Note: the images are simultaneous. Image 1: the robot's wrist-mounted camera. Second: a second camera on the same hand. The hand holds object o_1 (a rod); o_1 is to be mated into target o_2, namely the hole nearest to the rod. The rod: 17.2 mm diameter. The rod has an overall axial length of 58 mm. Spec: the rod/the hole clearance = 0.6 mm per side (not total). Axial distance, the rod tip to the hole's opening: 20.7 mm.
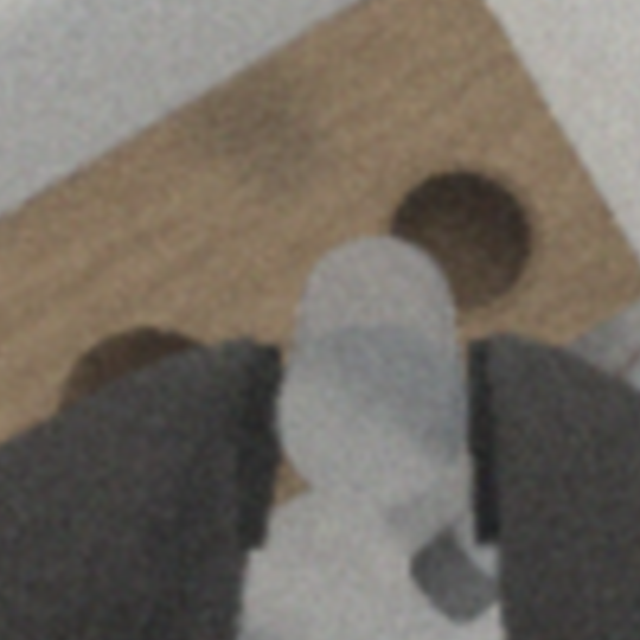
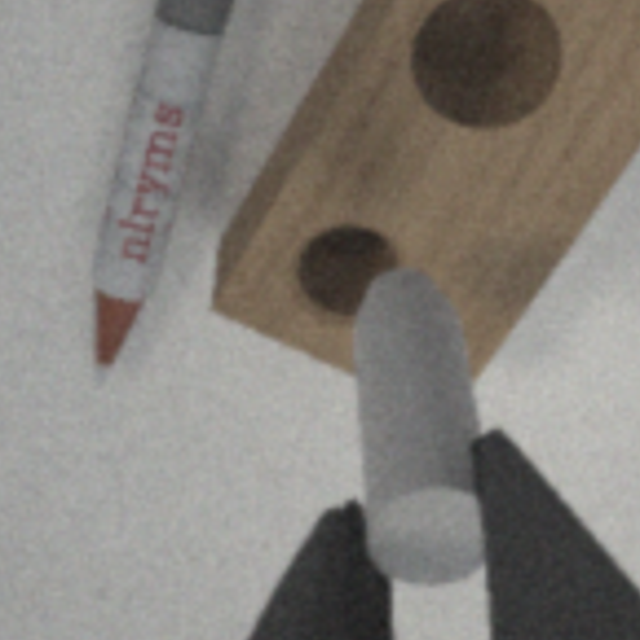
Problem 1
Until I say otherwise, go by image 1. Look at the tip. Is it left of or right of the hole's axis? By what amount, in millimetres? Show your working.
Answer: Tip at (376, 294), hole at (460, 243)
Gap along the axis ≈ 20.7 mm
Pushed straight in, it lands at (380, 257)
Its miss has a component of 80.3 px left
Scale that way ≈ 7.8 px/mm
Offset = 80.3 / 7.8 = 10.3 mm
Answer: 10.3 mm left
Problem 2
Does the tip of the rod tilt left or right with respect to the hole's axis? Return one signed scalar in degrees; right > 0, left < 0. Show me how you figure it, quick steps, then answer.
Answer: Tip at (376, 294)
50 mm back along its center line: (374, 393)
If it were straight, that would be at (363, 415)
The difference has a component of 10.7 px right
At about 10.68 px/mm, that's 10.7 / 10.68 = 1.0 mm
Its rear end leans asin(1.0 / 50) = 1° that way, so its tip points left
Answer: -1
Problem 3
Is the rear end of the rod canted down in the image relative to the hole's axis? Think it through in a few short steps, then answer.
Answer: Tip at (376, 294)
50 mm back along its center line: (374, 393)
If it were straight, that would be at (363, 415)
The difference has a component of 21.6 px up in the image
At about 10.22 px/mm, that's 21.6 / 10.22 = 2.1 mm
Its rear end leans asin(2.1 / 50) = 2° that way, so its tip points down in the image
Answer: no
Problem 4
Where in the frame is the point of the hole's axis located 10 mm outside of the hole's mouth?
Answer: (462, 260)
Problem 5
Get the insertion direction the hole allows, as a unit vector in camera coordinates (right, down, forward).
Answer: [0.00, -0.14, 0.99]
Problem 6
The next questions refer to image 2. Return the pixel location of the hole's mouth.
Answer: (349, 275)
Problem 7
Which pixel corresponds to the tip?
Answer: (402, 299)
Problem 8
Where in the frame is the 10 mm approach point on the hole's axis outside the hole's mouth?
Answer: (351, 302)
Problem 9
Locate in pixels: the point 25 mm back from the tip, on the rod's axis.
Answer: (414, 388)
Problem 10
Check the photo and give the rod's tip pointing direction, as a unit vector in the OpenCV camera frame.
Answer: [-0.03, -0.46, 0.89]
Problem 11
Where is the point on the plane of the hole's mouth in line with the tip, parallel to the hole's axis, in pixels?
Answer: (394, 241)
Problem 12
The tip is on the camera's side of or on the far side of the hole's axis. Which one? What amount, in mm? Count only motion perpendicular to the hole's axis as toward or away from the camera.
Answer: 5.9 mm to the camera's side
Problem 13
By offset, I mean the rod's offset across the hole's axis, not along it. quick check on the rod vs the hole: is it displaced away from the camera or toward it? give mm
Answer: toward the camera, 5.9 mm
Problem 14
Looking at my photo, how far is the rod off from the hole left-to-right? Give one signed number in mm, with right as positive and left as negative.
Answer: +8.7 mm
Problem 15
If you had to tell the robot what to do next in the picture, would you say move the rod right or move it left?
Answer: I'd say move it left.
